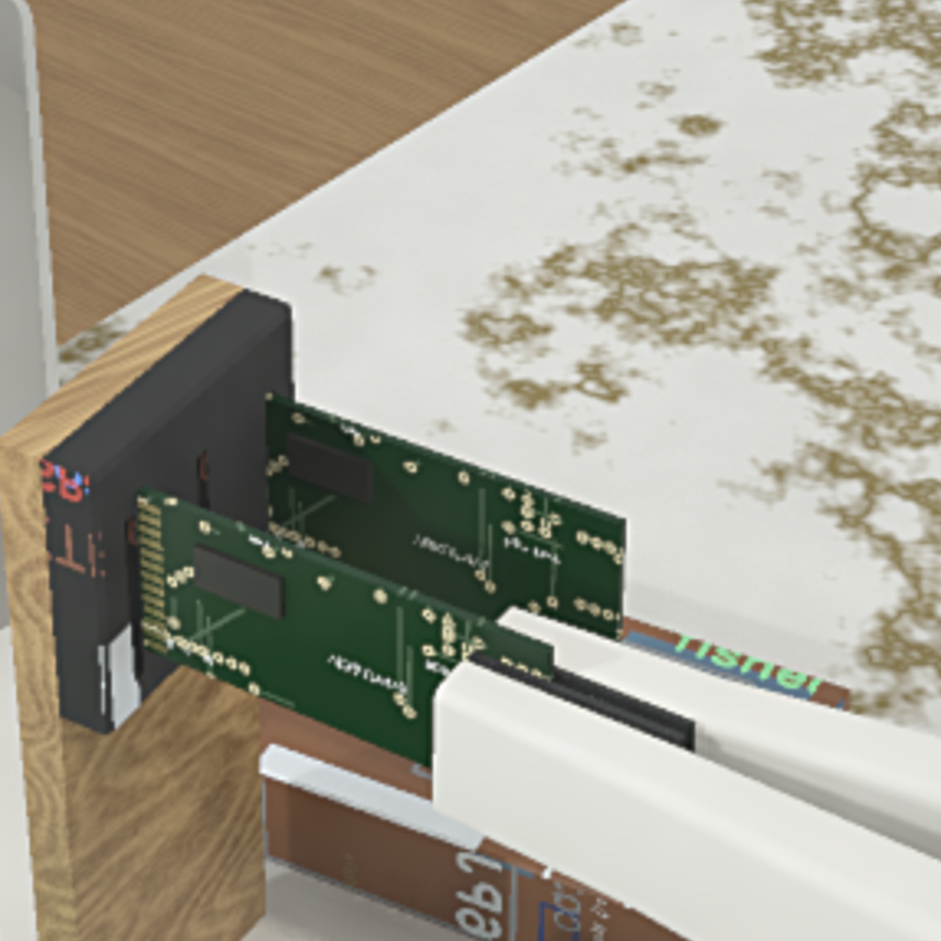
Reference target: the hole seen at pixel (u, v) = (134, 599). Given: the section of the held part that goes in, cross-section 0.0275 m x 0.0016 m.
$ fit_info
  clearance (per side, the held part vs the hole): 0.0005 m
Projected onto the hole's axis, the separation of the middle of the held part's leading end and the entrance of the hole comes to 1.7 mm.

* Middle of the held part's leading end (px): (142, 567)
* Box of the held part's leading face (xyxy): [135, 484, 150, 648]
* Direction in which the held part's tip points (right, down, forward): [-0.85, -0.26, 0.46]
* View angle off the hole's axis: 61 degrees
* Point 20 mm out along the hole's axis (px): (253, 647)
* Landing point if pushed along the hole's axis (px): (132, 563)
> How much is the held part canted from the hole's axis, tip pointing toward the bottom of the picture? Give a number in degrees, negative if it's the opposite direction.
0
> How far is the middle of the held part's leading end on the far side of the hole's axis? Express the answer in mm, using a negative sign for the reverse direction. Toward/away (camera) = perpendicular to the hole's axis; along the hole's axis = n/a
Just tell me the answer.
-4.4
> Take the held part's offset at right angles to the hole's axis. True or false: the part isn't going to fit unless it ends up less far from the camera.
False
